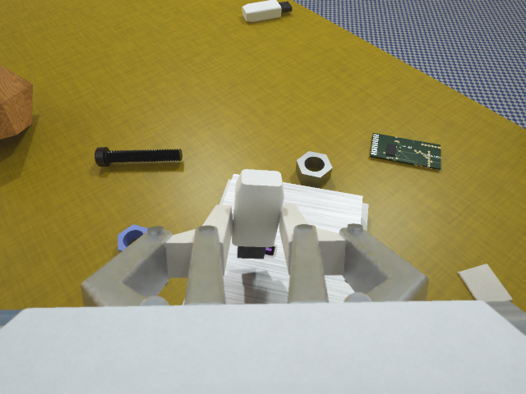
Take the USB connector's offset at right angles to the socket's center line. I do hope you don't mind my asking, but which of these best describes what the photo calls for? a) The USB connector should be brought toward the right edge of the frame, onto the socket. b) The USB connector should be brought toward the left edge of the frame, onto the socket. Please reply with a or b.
a
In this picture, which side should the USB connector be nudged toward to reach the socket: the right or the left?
It should be nudged toward the right.
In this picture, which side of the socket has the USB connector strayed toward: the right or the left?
It has strayed toward the left.
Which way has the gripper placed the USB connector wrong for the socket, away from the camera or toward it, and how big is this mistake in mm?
Toward the camera, 7.2 mm.
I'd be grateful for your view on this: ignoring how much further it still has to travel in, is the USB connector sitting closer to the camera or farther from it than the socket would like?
closer
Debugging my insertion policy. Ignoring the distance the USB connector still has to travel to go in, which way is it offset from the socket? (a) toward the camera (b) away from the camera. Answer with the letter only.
a
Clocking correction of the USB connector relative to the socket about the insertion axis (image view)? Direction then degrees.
CW 14.8 deg
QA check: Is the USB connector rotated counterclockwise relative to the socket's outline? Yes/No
Yes
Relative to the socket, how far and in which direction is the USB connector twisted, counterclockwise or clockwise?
It's twisted 14.8° counterclockwise.
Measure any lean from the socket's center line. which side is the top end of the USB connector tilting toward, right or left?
right
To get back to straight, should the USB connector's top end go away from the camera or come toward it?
Toward
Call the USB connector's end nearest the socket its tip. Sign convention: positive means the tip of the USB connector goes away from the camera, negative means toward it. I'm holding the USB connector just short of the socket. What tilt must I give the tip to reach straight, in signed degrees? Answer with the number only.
9.2
